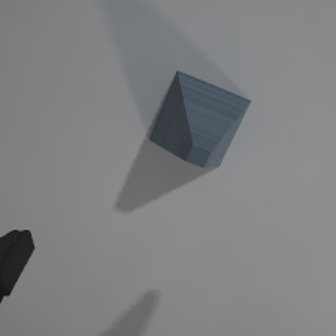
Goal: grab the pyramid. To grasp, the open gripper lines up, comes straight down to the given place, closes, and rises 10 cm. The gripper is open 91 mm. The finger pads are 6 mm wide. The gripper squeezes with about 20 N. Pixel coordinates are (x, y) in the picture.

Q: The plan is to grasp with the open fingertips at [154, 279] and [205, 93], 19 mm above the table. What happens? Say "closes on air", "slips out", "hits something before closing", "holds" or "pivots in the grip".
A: holds
